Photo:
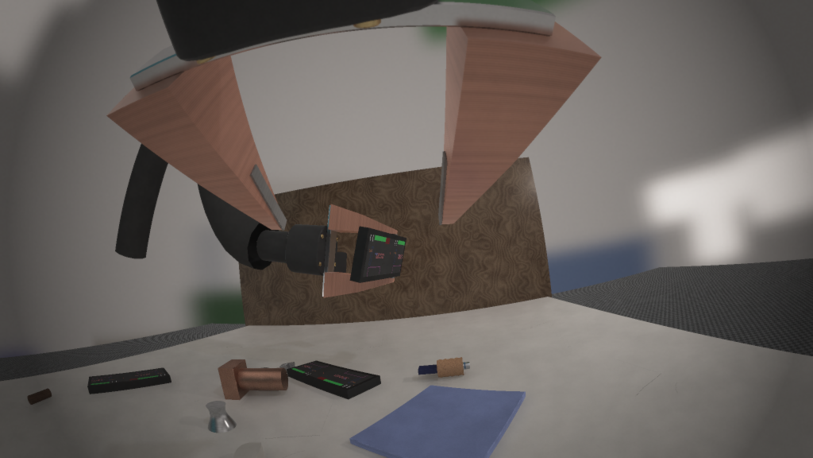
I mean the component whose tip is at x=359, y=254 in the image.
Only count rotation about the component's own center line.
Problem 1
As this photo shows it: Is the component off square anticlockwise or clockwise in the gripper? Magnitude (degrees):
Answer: Clockwise, 7 degrees
